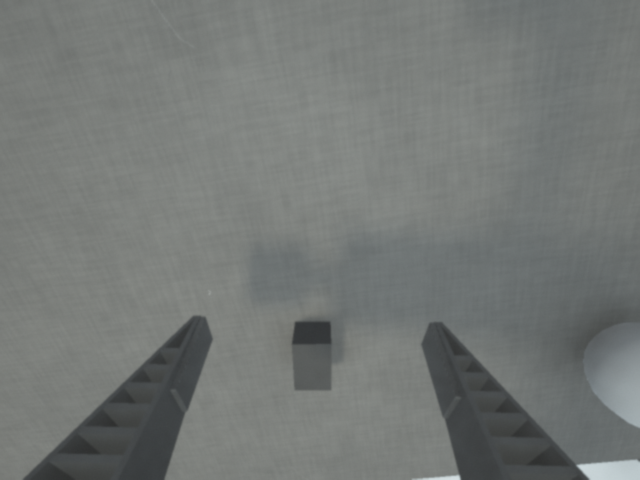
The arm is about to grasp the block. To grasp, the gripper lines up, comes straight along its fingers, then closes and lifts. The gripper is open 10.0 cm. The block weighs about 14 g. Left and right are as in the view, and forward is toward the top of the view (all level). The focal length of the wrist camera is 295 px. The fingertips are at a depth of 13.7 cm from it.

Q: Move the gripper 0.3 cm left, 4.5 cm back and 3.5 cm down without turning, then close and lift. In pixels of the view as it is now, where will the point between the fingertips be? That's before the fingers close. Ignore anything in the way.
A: [313, 352]

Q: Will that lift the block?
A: Yes.

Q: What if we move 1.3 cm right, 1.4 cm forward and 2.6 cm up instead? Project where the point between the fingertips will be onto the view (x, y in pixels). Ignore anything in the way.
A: [352, 346]

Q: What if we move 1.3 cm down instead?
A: [317, 313]
